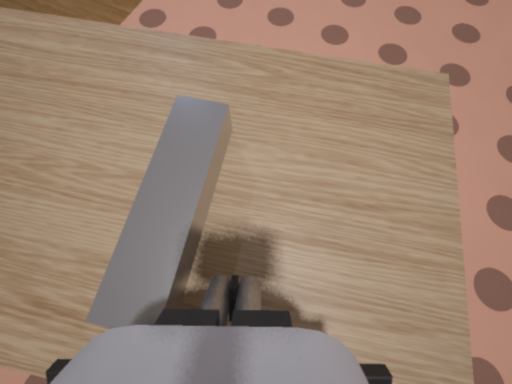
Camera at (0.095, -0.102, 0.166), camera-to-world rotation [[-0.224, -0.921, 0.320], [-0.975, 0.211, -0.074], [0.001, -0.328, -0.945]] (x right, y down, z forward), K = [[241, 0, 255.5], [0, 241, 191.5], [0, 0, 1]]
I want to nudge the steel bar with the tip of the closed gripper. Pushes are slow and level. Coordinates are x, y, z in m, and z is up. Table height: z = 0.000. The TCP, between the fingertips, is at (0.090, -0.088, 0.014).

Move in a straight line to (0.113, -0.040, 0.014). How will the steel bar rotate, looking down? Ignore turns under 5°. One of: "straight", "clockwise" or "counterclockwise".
clockwise

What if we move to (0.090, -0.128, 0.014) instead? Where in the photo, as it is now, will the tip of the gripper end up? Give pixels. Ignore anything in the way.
(300, 274)

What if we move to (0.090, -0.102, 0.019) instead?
(257, 284)
